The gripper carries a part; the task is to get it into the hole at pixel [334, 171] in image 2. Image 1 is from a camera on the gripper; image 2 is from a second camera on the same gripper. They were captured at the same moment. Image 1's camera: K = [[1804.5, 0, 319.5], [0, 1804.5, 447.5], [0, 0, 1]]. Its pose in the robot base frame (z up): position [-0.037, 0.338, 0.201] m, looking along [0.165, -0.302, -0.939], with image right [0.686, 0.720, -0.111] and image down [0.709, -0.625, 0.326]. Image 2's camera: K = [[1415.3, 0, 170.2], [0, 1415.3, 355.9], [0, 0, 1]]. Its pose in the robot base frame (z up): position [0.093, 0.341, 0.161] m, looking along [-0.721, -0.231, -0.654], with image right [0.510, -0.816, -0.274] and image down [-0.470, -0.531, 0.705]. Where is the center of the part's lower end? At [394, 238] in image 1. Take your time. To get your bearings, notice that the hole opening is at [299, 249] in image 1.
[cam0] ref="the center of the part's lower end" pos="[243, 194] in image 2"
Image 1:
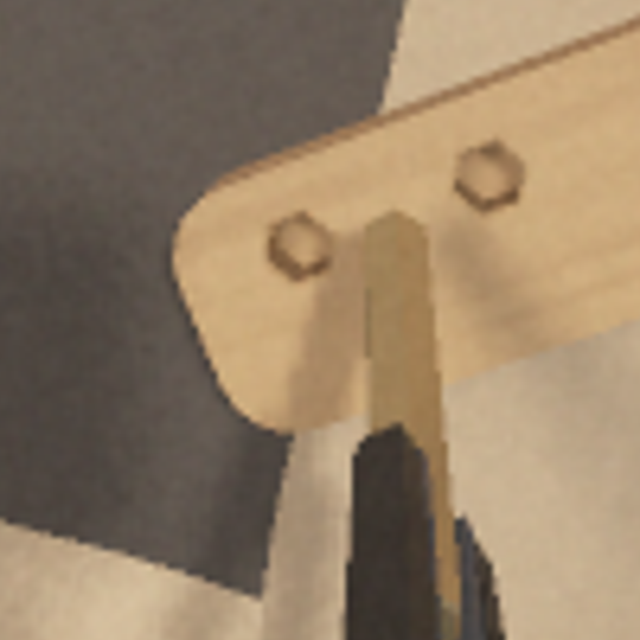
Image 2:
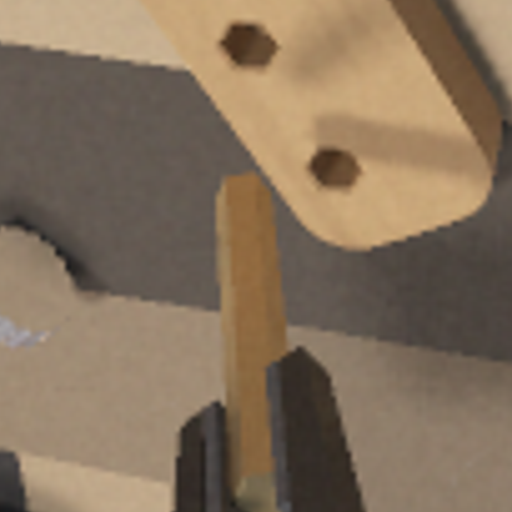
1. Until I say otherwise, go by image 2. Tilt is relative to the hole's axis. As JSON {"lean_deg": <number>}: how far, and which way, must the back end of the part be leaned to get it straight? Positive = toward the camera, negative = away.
{"lean_deg": -14}

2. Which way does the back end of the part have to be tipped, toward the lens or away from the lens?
Away from the lens
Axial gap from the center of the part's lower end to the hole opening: 19.1 mm
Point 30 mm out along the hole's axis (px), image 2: [285, 324]
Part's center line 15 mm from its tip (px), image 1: [399, 323]
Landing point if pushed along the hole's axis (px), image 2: [277, 102]
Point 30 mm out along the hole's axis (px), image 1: [259, 322]
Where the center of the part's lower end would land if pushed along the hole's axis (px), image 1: [407, 199]

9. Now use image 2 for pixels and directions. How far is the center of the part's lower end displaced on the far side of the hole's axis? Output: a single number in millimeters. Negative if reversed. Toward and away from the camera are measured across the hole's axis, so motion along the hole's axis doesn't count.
-7.9

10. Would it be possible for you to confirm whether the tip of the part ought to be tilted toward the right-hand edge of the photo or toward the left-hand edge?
It ought to be tilted toward the right-hand edge.

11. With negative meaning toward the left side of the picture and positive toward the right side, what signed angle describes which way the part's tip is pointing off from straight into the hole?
-13°

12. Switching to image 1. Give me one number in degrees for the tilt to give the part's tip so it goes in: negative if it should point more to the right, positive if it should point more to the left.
-6°

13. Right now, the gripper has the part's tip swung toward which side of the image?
Left

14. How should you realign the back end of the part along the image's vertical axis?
Tilt it up

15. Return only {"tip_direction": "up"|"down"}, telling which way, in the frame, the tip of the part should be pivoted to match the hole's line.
{"tip_direction": "down"}

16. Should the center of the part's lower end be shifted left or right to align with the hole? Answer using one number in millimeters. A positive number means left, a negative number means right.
11.5

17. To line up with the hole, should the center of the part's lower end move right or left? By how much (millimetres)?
11.5 mm left
